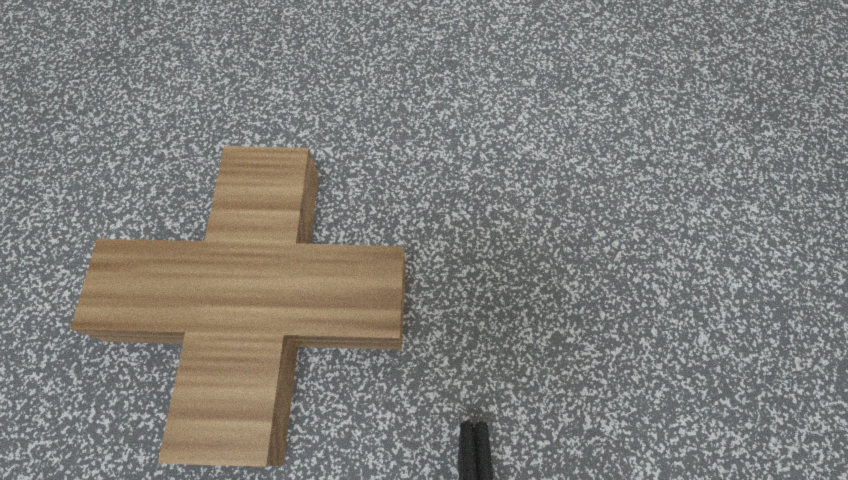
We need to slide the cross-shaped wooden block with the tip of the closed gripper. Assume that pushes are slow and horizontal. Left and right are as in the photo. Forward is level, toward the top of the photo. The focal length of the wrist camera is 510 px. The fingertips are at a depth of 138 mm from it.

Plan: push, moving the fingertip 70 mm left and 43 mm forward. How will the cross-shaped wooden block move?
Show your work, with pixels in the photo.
The push goes from [472, 438] to [235, 286].
In the photo, it goes mostly left.
The center of mass is at [251, 295].
The push's line passes through the center of mass.
Pushing left, through the center of mass, slides it with almost no turn.
Answer: It slides along with almost no turn.
